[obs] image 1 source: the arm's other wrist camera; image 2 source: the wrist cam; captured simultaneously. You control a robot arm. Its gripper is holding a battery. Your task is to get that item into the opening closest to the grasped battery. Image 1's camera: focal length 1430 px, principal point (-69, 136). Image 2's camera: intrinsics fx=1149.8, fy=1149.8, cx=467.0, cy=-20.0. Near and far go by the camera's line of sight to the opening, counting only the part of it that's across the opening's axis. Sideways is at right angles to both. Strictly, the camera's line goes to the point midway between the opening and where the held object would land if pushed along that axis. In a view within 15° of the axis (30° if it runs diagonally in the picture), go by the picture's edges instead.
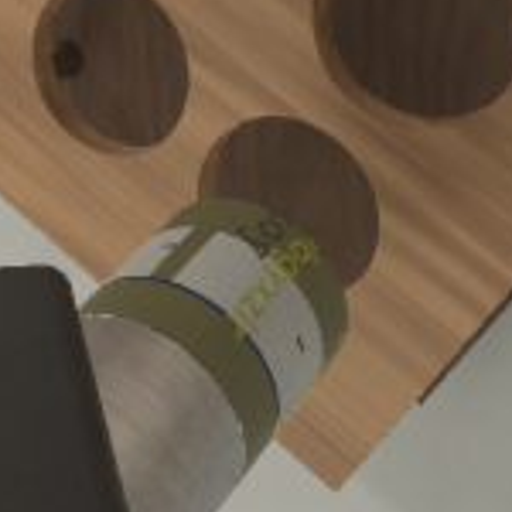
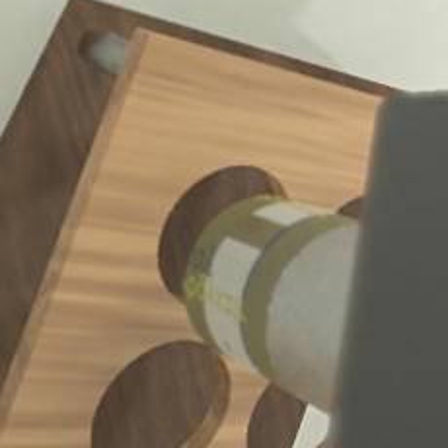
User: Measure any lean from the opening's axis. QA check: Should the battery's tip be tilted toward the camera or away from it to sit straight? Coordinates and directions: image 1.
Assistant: The tip should be tilted 7.6° away from the camera.
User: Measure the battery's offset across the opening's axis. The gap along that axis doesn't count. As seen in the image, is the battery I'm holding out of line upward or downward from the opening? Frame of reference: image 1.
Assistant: downward
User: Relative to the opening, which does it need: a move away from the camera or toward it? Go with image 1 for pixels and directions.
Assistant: away
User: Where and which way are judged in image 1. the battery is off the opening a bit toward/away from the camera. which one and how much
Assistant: toward, 1.1 mm
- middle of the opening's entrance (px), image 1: (284, 210)
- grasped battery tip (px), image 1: (250, 287)
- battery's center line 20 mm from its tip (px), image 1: (132, 421)
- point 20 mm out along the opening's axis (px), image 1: (177, 285)
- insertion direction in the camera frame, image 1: [0.63, -0.28, 0.72]
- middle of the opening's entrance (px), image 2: (227, 237)
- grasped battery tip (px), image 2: (257, 275)
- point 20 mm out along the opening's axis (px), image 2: (316, 301)
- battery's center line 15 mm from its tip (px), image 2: (327, 305)
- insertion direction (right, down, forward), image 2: [-0.65, -0.20, 0.73]
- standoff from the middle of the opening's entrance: 13.4 mm
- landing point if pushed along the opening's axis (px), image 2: (200, 233)
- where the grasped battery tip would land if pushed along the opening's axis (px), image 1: (317, 237)
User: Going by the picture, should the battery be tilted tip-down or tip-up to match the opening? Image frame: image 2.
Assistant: tip-up
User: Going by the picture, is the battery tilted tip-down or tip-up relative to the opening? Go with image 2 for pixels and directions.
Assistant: tip-down
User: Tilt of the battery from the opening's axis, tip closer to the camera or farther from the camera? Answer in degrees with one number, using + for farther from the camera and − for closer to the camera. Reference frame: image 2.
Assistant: 8.8
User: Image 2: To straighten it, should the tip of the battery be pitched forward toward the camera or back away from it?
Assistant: The tip should be pitched forward toward the camera.
